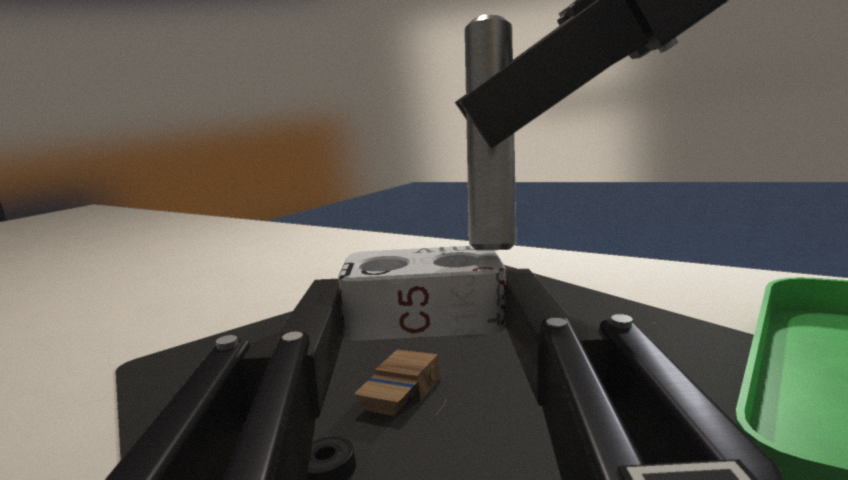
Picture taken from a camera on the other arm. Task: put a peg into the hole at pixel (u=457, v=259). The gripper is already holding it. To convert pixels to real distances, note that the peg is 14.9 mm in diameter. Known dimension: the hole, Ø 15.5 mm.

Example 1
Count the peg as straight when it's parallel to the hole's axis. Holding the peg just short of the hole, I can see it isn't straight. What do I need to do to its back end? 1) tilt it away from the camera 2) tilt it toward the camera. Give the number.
2

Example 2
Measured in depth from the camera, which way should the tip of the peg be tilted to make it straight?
Away from the camera

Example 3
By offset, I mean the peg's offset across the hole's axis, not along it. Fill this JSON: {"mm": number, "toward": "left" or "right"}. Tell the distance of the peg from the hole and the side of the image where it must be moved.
{"mm": 11.2, "toward": "left"}

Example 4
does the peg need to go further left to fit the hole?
yes
